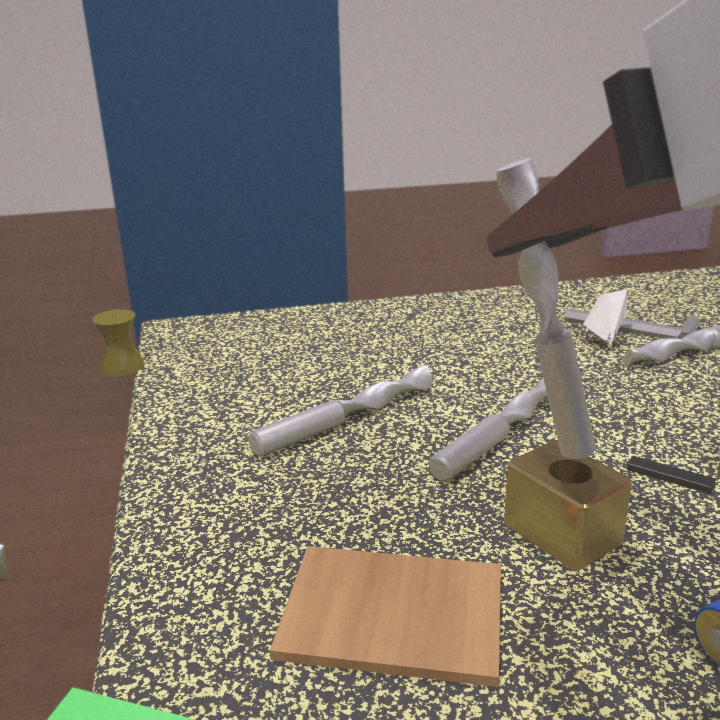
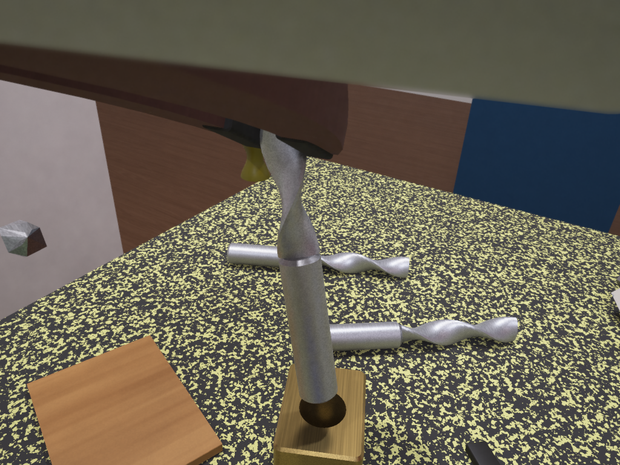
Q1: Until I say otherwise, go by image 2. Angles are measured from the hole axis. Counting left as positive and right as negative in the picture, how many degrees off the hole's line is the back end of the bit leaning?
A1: 10°
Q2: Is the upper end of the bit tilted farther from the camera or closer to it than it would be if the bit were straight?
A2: farther
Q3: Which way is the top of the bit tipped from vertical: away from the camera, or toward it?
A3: away
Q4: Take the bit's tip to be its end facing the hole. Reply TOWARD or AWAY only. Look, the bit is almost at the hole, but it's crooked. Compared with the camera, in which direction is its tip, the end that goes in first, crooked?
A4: TOWARD
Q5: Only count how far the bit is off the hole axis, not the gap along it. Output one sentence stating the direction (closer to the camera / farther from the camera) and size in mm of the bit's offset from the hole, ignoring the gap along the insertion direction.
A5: The bit is 3.9 mm closer to the camera.
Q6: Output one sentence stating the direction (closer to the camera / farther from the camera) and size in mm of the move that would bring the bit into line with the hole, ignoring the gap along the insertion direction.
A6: Move it 3.9 mm farther from the camera.
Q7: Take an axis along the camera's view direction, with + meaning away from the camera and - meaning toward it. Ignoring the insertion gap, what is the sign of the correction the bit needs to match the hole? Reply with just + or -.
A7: +
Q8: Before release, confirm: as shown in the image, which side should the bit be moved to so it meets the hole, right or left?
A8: Right
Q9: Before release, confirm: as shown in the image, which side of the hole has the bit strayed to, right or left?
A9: Left
